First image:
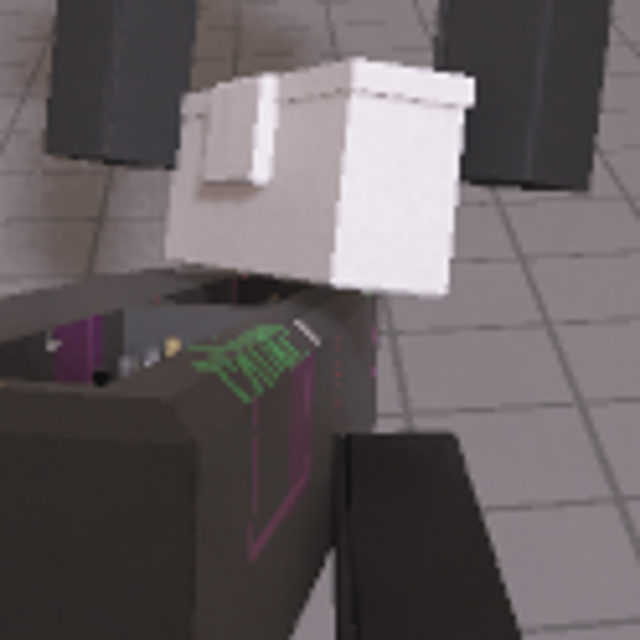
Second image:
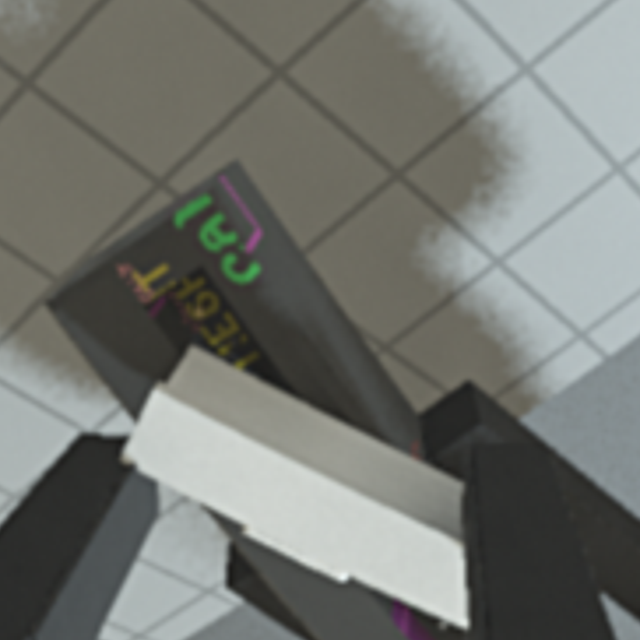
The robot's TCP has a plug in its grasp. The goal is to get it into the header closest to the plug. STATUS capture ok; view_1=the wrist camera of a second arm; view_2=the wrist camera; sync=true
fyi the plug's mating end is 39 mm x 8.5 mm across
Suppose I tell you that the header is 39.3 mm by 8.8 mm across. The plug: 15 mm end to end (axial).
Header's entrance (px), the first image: [249, 288]
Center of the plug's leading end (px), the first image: [284, 278]
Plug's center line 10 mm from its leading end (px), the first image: [297, 151]
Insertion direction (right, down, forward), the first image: [-0.03, 1.00, -0.07]
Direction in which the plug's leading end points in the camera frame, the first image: [-0.10, 0.99, -0.11]
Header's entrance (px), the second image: [274, 421]
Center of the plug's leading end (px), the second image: [330, 454]
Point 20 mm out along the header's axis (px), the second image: [240, 517]
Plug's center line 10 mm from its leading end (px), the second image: [321, 494]
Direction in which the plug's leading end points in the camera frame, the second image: [0.01, -0.23, 0.97]
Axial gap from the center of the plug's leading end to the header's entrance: 1 mm
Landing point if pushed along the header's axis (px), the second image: [331, 448]
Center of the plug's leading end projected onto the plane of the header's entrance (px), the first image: [284, 295]

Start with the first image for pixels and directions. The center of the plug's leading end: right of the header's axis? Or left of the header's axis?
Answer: Right

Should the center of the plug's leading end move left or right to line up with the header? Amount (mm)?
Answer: Left, 3 mm

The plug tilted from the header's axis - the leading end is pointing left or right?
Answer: Left

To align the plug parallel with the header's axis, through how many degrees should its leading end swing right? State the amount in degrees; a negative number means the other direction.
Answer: 4

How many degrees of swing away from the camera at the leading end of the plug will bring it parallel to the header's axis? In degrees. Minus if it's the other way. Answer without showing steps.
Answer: 2

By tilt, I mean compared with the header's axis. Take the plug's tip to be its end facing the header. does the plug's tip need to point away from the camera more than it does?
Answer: yes

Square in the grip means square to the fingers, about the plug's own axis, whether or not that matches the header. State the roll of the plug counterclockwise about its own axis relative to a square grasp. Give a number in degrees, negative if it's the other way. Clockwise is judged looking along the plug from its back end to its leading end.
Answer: -28

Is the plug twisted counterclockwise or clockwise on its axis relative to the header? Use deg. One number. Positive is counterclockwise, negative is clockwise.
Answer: 28

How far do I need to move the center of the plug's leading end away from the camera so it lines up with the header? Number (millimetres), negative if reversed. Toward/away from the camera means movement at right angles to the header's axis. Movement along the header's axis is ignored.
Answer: 7

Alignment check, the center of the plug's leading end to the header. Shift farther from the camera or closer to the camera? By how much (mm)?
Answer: Farther, 7 mm
